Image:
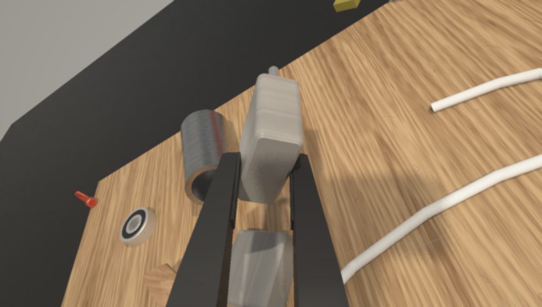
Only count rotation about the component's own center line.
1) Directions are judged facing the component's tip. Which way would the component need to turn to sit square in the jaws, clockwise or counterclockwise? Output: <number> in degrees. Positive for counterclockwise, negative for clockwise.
-15
